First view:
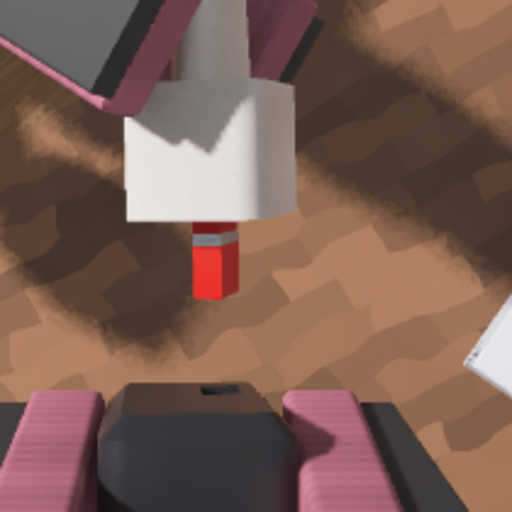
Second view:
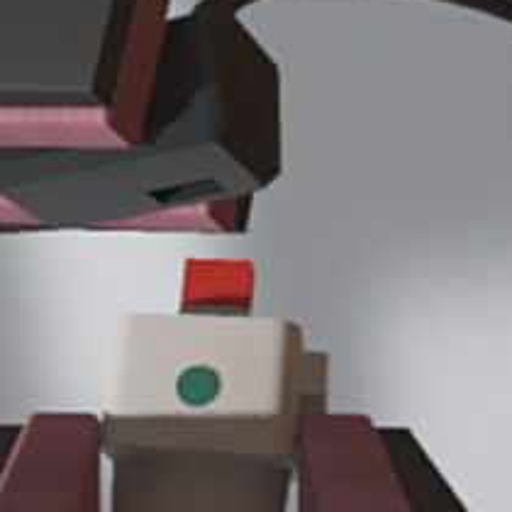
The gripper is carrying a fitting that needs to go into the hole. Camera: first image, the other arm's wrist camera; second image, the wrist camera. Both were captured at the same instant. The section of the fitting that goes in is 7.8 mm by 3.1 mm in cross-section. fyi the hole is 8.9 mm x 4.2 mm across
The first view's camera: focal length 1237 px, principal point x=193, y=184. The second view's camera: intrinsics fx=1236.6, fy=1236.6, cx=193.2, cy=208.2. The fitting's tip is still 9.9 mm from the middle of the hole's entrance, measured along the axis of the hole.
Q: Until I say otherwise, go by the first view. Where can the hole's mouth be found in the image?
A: x=220, y=389
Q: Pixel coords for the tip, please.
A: x=217, y=295
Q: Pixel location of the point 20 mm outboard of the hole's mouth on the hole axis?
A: x=218, y=201
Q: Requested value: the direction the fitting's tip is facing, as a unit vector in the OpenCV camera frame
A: [0.02, 1.00, 0.03]
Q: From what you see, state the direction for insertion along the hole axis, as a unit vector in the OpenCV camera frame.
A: [0.01, 1.00, -0.07]
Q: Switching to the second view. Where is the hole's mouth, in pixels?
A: x=186, y=191
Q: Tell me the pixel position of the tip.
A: x=220, y=263
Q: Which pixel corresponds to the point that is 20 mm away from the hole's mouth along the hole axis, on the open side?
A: x=185, y=353
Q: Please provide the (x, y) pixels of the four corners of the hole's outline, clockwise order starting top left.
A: x=145, y=191, x=212, y=177, x=228, y=191, x=161, y=205
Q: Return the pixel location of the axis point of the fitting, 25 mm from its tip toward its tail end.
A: x=199, y=483
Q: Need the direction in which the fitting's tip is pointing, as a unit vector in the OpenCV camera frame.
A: [0.10, -0.92, 0.39]
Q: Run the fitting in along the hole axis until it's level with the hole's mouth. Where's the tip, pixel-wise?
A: x=220, y=184
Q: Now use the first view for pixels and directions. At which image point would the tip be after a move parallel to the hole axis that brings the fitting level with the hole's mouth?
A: x=218, y=385
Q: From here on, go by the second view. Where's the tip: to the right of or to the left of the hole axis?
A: right
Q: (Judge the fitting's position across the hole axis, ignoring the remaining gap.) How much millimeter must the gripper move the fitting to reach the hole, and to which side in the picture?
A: 4 mm to the left
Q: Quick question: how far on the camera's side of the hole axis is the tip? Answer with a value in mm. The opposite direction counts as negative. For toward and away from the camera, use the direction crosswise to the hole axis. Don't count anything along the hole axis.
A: 2
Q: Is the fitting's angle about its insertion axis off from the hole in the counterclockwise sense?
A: No.
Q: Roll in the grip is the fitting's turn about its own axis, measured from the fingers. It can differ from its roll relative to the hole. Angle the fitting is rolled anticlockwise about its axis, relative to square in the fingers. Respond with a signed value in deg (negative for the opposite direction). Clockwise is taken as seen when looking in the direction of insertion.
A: 8
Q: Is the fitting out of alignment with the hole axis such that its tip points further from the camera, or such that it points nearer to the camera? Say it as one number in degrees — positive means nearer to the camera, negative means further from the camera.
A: 1
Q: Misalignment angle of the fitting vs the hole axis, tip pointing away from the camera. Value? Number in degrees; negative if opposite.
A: -1
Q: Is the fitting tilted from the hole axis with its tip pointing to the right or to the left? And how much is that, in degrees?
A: right, 5°
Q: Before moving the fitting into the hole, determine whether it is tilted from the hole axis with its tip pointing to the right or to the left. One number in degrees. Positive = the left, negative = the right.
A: -5
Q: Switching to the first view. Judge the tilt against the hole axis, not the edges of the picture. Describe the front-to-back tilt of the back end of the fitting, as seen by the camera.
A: Leaning toward the camera
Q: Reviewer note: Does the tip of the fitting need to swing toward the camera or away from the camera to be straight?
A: The tip needs to swing 5° toward the camera.
